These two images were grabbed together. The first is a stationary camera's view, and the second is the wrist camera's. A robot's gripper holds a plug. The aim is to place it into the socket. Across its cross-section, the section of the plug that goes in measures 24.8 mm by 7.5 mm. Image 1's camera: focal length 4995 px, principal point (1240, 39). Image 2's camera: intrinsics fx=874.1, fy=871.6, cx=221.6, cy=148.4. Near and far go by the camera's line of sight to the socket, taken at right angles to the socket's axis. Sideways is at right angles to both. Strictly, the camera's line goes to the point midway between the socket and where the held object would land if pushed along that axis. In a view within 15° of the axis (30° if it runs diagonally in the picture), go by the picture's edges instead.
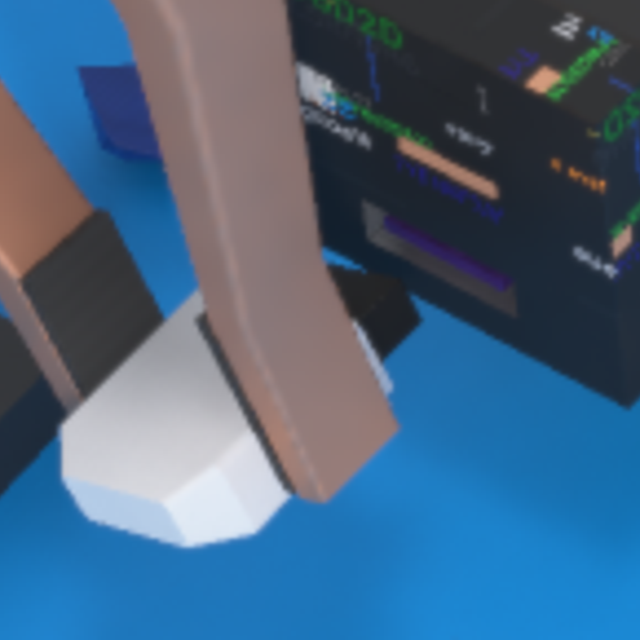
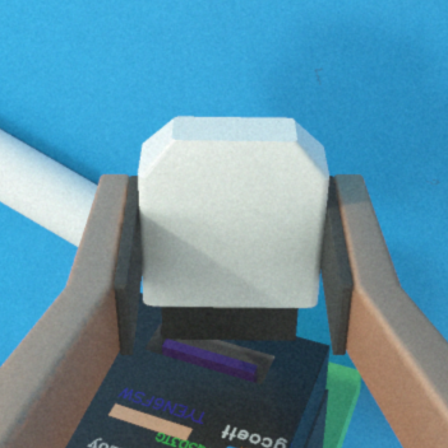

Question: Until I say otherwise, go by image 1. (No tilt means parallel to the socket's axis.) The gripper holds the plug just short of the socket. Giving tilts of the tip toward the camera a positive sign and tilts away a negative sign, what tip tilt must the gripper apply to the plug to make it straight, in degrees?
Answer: -2°
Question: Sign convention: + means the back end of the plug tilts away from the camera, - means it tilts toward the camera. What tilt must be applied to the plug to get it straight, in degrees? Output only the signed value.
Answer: -2
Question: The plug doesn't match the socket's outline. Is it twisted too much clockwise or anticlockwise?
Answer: anticlockwise
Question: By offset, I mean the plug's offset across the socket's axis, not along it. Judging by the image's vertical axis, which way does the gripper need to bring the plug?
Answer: Down
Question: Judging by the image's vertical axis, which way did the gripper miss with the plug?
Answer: Up
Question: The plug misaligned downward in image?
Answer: No
